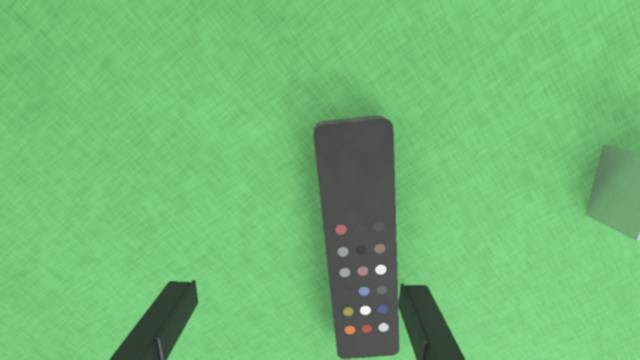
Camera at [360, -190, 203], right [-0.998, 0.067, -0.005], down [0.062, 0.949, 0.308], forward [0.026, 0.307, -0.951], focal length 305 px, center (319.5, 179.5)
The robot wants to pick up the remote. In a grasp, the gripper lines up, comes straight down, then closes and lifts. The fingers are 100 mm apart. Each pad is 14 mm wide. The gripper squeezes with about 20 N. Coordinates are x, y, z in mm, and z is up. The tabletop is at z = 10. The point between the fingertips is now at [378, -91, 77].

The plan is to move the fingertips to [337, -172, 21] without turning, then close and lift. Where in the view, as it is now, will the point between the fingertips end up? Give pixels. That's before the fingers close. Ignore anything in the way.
[363, 111]

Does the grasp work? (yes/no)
no
